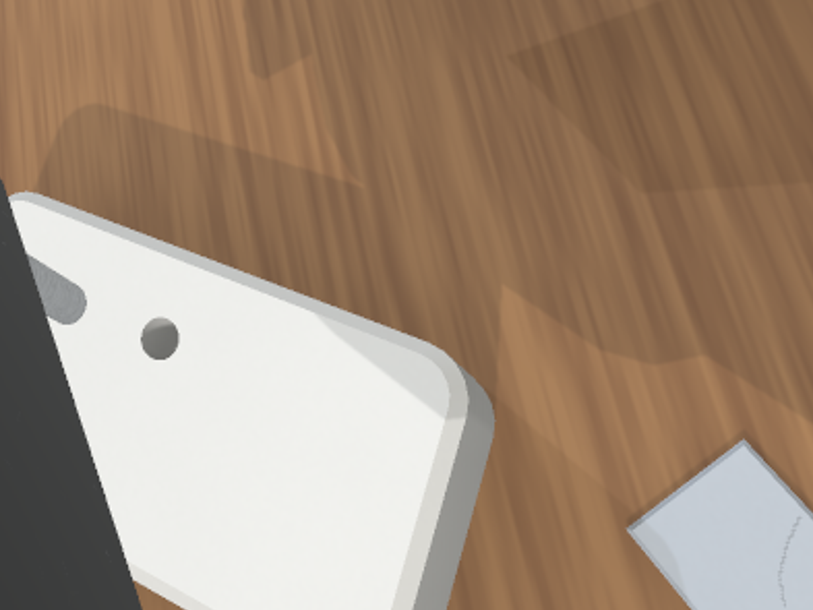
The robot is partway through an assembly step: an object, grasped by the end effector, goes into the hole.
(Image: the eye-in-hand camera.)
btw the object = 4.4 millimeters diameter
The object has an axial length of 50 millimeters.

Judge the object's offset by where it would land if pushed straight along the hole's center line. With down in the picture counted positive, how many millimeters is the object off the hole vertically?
1.2 mm
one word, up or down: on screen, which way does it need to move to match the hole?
up
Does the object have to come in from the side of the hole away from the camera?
No
